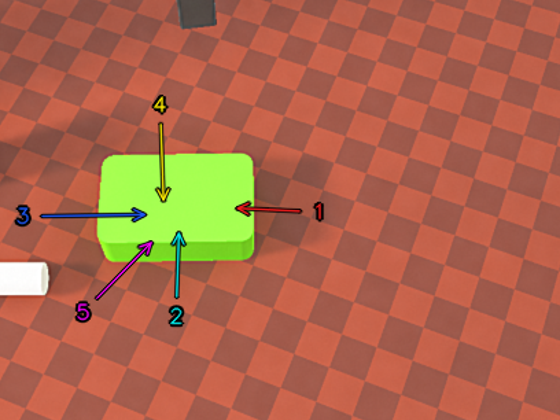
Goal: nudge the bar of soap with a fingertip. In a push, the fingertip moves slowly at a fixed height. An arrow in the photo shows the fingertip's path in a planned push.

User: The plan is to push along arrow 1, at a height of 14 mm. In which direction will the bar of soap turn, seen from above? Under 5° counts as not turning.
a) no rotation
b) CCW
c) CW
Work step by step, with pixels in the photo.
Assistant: The push goes from (299, 211) to (237, 208).
In the photo, it goes mostly left.
The center of mass is at (178, 207).
The push's line passes through the center of mass.
Pushing left, through the center of mass, slides it with almost no turn.
Answer: a
